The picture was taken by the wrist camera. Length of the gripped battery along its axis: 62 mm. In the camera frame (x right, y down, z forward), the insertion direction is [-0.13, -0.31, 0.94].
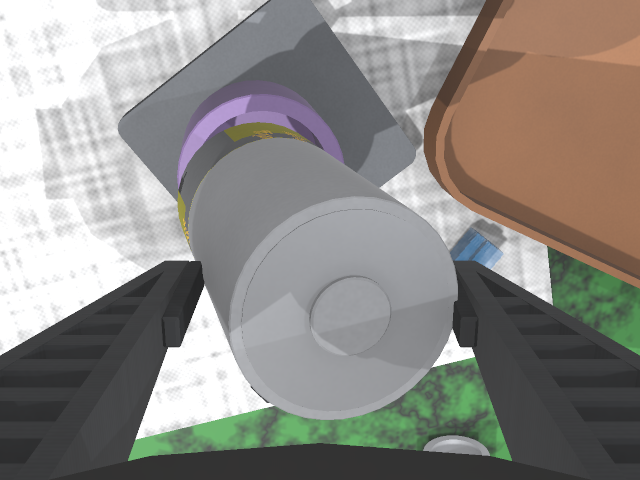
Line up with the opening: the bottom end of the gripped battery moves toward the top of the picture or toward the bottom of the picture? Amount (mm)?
3.0 mm down
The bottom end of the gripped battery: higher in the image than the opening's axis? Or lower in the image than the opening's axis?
Higher
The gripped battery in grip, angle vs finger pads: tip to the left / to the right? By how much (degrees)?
16 degrees left
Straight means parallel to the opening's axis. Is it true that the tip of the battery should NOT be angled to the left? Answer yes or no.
yes
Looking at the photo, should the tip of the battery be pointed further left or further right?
It should be pointed further right.
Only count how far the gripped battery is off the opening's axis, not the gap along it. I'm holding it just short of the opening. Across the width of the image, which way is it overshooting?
To the left.
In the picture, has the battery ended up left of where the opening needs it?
Yes
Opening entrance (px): (262, 179)
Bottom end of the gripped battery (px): (256, 200)
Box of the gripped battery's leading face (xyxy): [177, 122, 331, 273]
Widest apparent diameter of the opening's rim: 136 px
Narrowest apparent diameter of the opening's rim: 132 px
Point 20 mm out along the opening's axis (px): (268, 199)
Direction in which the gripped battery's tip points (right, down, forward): [-0.28, -0.30, 0.91]
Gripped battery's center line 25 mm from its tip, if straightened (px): (264, 236)
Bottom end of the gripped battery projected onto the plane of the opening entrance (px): (249, 167)
